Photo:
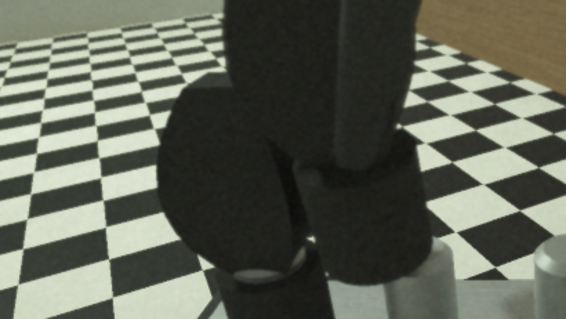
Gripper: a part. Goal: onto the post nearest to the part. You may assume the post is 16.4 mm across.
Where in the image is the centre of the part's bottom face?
(377, 249)
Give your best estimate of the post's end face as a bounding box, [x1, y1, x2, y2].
[387, 234, 443, 264]
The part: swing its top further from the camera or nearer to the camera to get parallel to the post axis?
Further
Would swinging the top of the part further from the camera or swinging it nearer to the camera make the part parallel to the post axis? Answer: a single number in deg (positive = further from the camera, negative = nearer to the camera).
6
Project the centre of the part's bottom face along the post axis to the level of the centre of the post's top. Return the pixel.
(380, 263)
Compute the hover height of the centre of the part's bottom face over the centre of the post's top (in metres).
0.004
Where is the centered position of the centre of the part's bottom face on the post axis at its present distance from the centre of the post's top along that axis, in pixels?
(413, 234)
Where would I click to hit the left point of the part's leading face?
(321, 260)
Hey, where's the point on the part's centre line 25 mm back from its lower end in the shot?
(353, 146)
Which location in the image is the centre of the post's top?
(415, 248)
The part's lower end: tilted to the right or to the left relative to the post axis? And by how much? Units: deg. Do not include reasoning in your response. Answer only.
3° right
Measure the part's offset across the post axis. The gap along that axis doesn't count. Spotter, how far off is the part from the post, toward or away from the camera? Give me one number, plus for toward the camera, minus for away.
+4 mm
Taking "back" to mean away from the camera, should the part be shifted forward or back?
back
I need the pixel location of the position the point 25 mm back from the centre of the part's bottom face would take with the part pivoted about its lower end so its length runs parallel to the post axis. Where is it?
(360, 139)
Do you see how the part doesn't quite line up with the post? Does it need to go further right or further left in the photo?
It needs to go further right.
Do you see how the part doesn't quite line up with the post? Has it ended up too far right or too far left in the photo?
It's ended up too far left.
